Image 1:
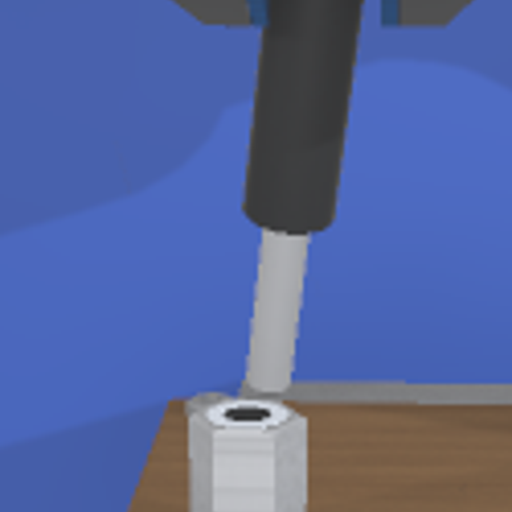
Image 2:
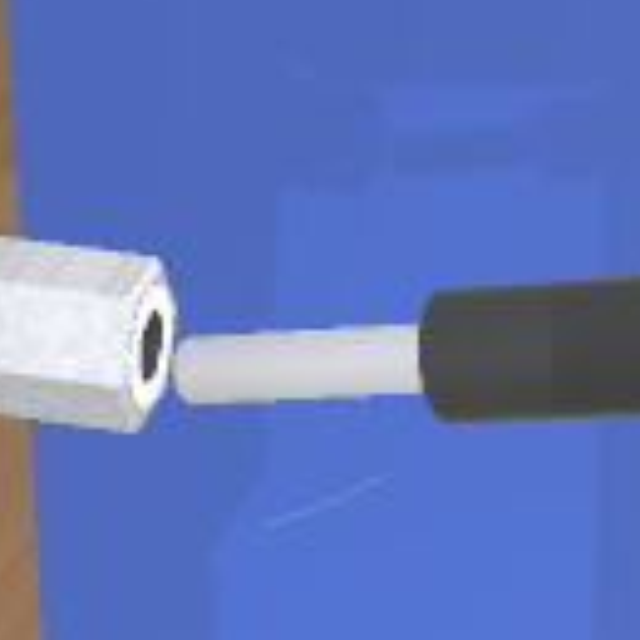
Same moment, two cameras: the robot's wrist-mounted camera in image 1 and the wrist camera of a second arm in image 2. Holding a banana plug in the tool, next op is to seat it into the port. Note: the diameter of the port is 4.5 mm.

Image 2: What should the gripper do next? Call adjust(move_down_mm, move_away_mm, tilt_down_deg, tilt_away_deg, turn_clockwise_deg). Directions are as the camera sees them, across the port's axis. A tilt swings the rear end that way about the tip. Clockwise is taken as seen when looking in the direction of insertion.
adjust(-1.2, 1.4, 10, 14, 0)
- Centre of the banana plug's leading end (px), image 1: (267, 385)
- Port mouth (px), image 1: (247, 414)
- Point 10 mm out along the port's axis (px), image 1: (246, 307)
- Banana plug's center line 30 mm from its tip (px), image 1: (304, 84)
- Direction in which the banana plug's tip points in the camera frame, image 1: [-0.11, 0.89, 0.43]
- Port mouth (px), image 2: (151, 346)
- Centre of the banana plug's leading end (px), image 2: (182, 371)
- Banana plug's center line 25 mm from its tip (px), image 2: (558, 350)
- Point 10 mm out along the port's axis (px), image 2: (309, 368)
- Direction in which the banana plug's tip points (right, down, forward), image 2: [-0.88, 0.04, 0.48]
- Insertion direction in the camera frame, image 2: [-0.96, -0.14, 0.26]
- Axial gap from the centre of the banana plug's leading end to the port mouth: 0.26 cm
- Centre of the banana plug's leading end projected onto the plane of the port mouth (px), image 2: (141, 365)
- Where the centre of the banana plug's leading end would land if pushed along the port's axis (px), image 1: (267, 413)

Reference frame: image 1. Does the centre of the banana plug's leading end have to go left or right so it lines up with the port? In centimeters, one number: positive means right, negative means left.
-0.18

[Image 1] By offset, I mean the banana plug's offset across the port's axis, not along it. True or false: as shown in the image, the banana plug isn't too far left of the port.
True
